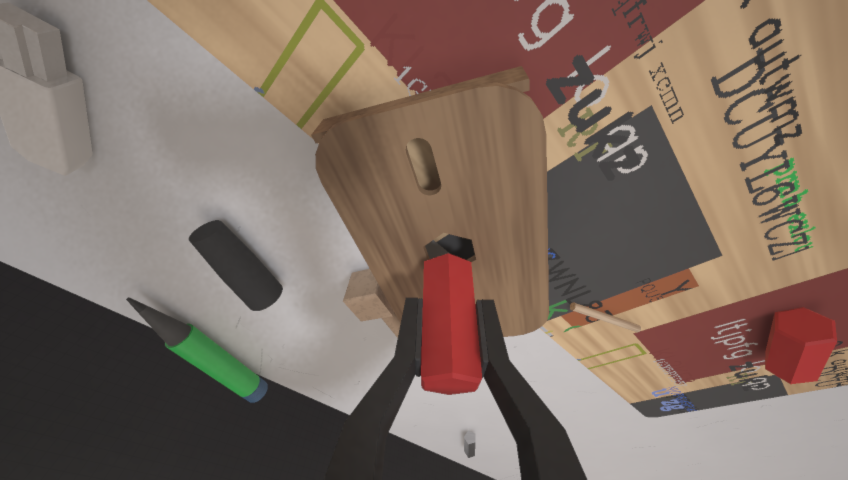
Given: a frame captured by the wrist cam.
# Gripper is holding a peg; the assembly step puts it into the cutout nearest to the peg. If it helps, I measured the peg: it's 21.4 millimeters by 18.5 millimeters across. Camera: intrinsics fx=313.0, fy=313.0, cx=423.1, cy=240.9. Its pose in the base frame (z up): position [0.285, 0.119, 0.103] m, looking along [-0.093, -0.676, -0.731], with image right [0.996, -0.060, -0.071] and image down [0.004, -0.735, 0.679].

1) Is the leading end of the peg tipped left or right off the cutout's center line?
left

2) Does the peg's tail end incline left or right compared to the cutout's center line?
right

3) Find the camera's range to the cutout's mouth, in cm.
12.4 cm

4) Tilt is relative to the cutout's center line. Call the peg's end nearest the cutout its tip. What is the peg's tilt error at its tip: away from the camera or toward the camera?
The tip is off by 7° toward the camera.

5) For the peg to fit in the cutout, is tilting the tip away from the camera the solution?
Yes

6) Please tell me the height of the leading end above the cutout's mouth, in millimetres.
1.3

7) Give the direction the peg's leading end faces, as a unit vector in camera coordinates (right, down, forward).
[0.02, -0.77, 0.64]

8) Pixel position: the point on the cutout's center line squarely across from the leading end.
(449, 255)

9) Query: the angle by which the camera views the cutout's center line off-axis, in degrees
45

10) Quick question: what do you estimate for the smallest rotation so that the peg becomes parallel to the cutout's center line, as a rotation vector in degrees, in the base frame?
[-7, -2, 0]

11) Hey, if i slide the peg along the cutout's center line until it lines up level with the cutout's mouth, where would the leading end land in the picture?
(446, 264)

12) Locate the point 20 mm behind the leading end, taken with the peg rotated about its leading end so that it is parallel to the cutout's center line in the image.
(445, 308)

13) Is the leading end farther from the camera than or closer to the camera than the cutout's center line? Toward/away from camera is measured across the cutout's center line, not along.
farther

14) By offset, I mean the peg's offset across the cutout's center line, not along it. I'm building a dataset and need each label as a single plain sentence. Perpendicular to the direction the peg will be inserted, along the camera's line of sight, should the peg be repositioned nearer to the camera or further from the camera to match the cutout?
It should be repositioned nearer to the camera.

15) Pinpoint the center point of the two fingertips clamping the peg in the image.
(448, 308)

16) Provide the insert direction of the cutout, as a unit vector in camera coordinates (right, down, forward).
[0.07, -0.68, 0.73]

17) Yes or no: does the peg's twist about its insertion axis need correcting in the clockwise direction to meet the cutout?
No

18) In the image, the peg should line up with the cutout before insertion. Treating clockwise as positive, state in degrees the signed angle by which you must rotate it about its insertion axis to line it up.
-15°

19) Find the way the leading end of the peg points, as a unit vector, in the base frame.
[-0.04, 0.13, -0.99]

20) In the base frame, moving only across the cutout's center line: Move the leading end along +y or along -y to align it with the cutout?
+y

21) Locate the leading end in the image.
(446, 267)

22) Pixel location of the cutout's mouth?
(449, 253)

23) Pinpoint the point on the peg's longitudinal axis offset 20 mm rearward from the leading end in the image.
(448, 312)
